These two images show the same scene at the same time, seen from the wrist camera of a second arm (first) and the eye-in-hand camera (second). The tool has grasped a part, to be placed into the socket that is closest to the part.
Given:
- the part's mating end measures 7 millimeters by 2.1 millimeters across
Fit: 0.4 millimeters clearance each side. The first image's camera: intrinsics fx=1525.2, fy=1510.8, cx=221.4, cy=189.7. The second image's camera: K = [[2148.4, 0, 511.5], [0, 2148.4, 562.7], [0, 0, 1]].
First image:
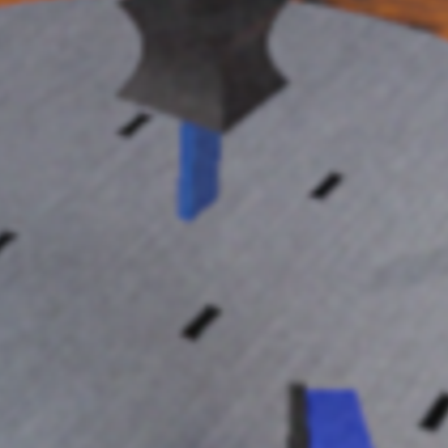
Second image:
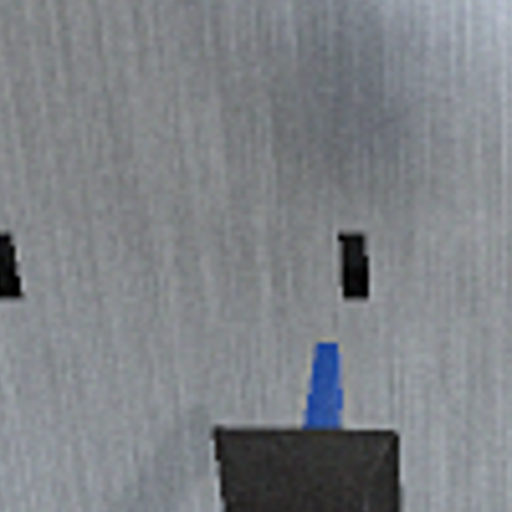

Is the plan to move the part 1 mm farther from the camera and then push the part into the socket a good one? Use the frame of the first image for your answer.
Not yet. Tilt the part's rear end 4.8 degrees left and 3.7 degrees closer to the camera, pivoting on its leading end. Then make that move, and push it straight in.
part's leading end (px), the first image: (197, 209)
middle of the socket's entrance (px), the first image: (201, 322)
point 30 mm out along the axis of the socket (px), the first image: (192, 144)
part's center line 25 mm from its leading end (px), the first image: (206, 36)
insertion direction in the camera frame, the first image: [0.03, 0.81, 0.59]
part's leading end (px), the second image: (330, 370)
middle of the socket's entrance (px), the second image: (354, 266)
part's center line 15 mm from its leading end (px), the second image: (314, 477)
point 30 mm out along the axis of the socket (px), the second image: (335, 435)
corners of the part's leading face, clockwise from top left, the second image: (316, 341), (338, 341), (343, 399), (321, 398)
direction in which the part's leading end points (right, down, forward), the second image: [0.03, -0.70, 0.72]
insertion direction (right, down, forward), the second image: [0.00, -0.62, 0.78]
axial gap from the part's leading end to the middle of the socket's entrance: 21 mm
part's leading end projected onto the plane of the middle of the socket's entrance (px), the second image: (343, 257)
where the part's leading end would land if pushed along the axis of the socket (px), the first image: (203, 329)

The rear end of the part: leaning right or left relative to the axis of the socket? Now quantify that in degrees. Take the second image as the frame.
left, 1.1 degrees
